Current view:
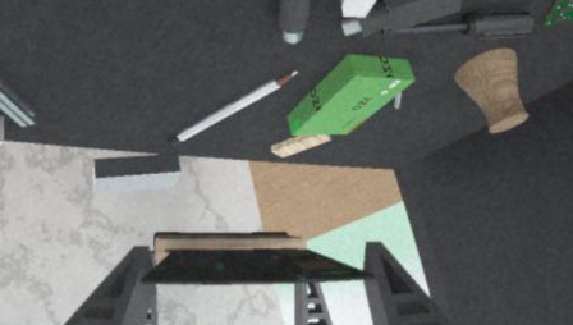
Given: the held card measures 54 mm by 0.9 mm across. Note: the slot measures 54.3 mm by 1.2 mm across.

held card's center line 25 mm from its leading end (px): (245, 257)
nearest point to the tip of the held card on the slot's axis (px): (234, 251)

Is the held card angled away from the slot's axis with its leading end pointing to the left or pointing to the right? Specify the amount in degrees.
6.0 degrees right

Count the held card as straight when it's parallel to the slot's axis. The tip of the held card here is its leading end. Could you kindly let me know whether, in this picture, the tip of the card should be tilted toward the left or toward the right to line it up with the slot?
The tip should be tilted toward the left.
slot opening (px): (232, 250)

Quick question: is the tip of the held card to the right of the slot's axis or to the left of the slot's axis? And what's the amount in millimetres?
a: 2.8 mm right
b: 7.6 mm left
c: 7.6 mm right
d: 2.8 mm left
a

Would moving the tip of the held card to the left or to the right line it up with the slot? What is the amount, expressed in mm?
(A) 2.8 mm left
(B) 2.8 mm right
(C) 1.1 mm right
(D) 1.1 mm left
A
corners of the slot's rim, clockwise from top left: (168, 248), (295, 247), (295, 250), (168, 251)
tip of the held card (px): (241, 251)
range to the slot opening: 20.0 cm

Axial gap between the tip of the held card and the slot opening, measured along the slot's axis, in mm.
Hard to tell when looking along the axis: probably 0 to 15 mm. A look from the side would settle it.

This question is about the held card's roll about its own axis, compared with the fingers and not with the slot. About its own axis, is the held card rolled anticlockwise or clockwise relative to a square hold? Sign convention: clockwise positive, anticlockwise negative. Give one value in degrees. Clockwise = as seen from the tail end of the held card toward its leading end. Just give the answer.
1.0
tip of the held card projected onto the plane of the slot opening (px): (239, 250)
